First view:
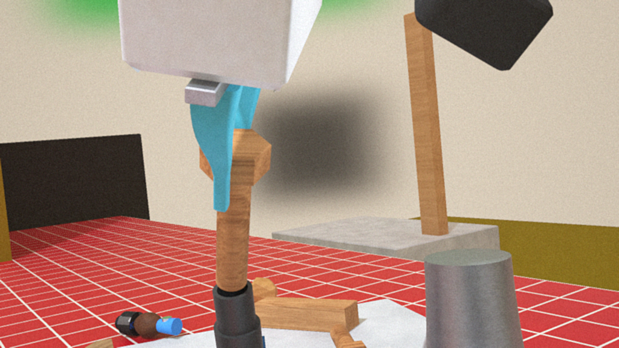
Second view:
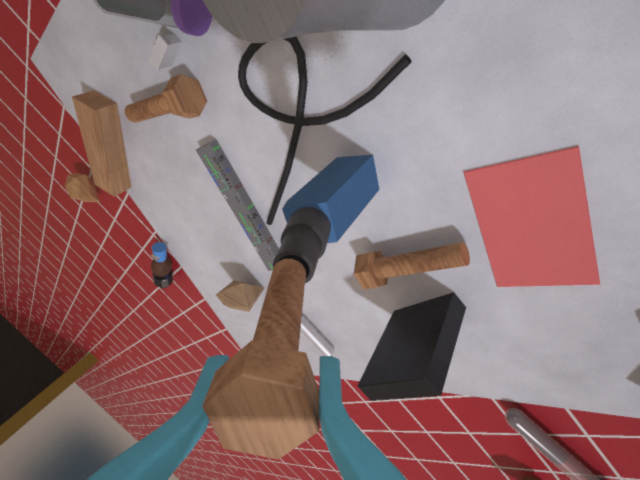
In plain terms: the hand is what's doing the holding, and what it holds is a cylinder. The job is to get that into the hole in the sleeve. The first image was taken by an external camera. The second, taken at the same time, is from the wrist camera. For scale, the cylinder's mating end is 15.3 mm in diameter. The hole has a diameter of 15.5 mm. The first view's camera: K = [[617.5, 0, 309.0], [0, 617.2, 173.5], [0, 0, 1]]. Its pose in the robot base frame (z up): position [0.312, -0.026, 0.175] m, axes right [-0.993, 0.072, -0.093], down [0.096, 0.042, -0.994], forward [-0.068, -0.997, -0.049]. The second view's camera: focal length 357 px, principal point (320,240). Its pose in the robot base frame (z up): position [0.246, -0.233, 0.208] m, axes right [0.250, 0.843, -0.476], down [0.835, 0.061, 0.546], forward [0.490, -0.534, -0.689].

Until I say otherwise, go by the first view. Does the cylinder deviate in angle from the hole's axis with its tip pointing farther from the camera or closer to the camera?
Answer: Farther
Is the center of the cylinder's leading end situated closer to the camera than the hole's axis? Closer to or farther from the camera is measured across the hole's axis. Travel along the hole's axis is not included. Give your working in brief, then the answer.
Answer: The first view: tip at (231,280), hole at (232,288)
The second view: tip at (289,273), hole at (293,268)
Let g be the gap along the axis, d the offset away from the first view's camera, and s the offset to the right in the first view
s ≈ 0.0 mm
In the first view it looks 3.9 mm out along the axis: 0.85 g + 0.52 d = 3.9
In the second view it looks -1.0 mm across the axis (right is positive): -0.78 d - 0.62 s = -1.0
Solving: g = 3.8 mm, d = 1.3 mm
=> No
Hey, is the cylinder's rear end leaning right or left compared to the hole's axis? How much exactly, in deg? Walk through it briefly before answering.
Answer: Tip at (231,280)
50 mm back along its center line: (234,198)
If it were straight, that would be at (219,187)
The difference has a component of 12.9 px right
At about 2.21 px/mm, that's 12.9 / 2.21 = 5.8 mm
Its rear end leans asin(5.8 / 50) = 7° that way, so its tip points left
=> Right, 7°
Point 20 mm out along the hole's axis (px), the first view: (227,253)
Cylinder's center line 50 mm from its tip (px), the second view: (275,345)
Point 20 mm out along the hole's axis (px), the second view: (282,297)
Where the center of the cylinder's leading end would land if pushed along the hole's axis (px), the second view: (291,268)
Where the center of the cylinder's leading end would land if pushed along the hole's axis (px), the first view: (232,287)
